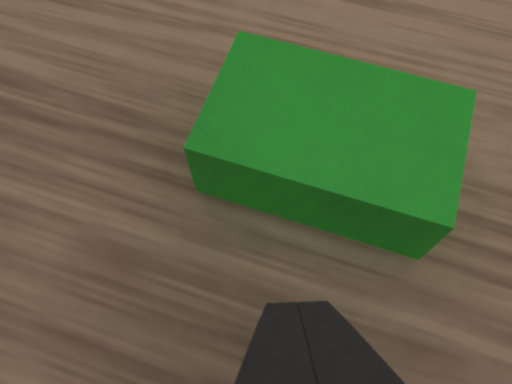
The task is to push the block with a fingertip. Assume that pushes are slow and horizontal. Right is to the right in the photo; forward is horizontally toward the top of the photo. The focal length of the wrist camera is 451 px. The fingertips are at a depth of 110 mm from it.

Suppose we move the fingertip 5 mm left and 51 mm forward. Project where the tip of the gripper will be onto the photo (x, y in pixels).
(273, 136)

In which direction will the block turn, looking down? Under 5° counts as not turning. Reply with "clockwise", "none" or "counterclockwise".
clockwise

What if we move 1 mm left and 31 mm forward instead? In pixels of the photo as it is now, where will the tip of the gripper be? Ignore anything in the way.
(290, 198)

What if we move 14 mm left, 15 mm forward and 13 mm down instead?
(240, 271)
